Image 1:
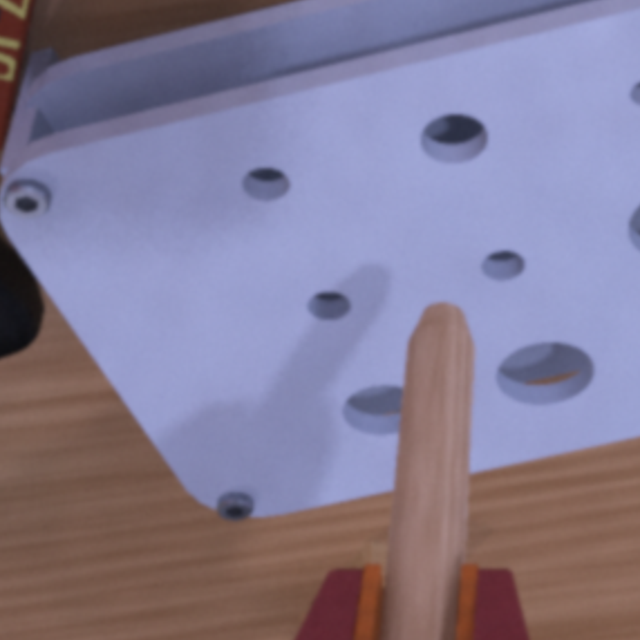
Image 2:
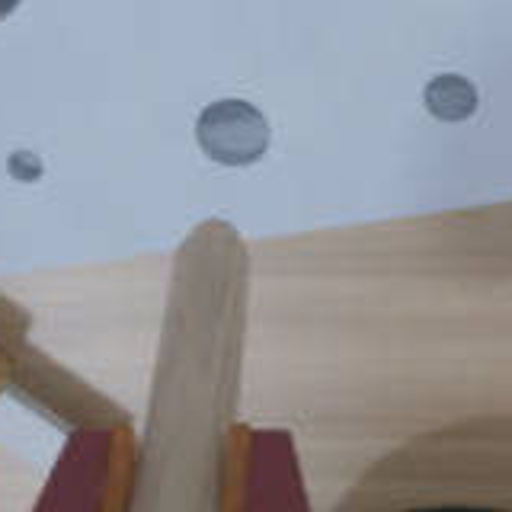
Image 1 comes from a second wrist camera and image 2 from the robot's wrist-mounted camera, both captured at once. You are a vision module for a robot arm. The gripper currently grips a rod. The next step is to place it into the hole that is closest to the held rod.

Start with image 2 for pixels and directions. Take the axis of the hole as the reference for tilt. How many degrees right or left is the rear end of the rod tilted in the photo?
5.3° right.
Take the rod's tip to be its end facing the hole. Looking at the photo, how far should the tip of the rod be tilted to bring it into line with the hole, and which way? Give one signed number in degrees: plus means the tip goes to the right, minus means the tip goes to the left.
5.3°
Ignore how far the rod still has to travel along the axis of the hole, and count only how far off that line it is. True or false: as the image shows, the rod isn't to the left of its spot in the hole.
True
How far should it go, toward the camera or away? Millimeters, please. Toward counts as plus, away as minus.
-3.0 mm
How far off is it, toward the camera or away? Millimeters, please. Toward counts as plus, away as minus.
+3.0 mm
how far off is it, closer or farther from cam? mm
closer, 3.0 mm
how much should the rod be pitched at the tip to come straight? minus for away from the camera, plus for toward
+2.0°
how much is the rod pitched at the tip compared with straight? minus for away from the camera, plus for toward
-2.0°
